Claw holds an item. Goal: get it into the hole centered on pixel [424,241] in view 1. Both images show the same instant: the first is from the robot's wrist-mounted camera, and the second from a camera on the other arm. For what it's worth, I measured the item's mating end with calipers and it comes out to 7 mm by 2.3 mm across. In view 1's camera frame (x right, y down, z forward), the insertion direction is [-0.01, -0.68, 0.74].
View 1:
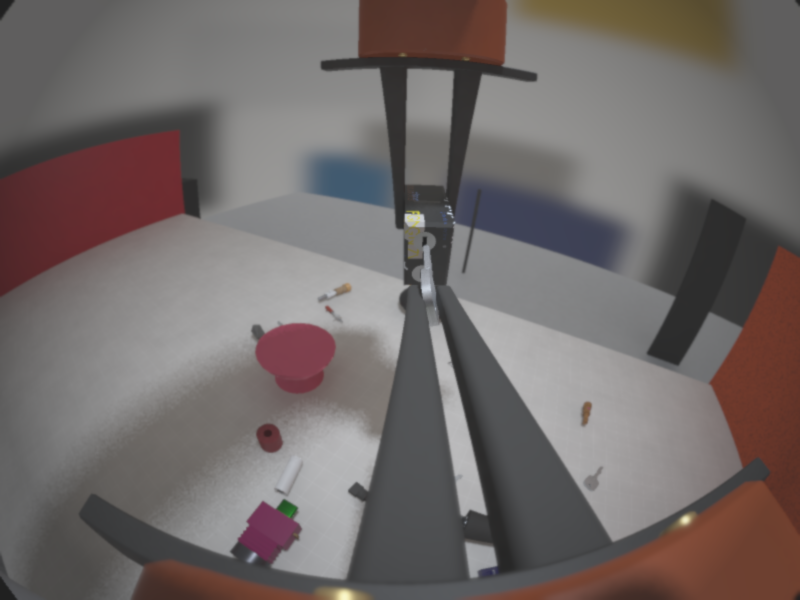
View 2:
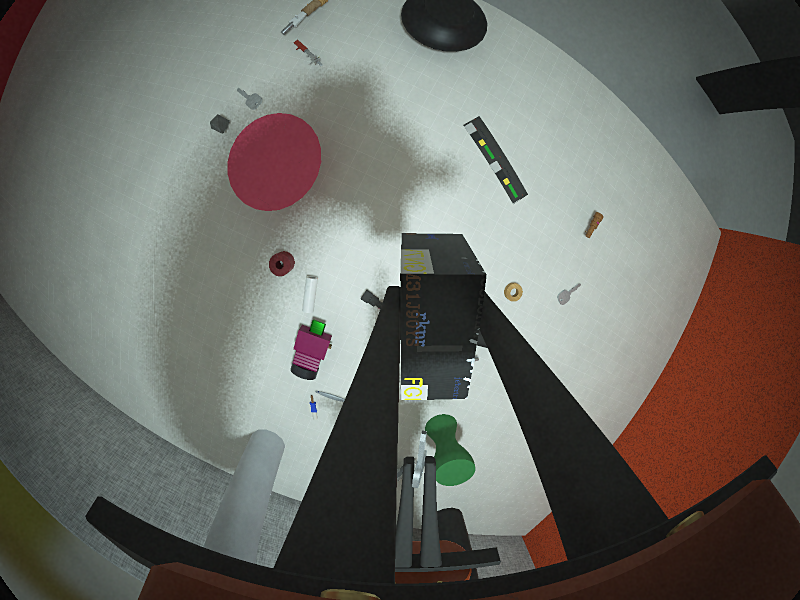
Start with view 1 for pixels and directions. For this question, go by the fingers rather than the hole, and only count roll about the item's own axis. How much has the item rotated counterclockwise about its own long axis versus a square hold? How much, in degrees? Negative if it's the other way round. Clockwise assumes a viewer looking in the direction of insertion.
15
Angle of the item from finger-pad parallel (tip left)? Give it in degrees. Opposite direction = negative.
-1
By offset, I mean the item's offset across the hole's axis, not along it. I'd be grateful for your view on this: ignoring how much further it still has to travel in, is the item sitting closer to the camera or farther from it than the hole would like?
closer
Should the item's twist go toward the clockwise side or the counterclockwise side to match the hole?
clockwise
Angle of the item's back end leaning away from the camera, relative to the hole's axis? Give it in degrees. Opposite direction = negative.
-1
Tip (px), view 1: (426, 248)
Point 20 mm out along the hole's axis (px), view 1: (426, 261)
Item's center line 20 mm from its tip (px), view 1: (428, 272)
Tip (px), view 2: (423, 432)
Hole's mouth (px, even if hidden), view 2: (426, 384)
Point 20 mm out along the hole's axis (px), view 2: (424, 411)
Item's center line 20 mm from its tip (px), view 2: (421, 454)
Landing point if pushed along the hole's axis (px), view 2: (426, 401)
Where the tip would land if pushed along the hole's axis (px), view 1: (424, 225)
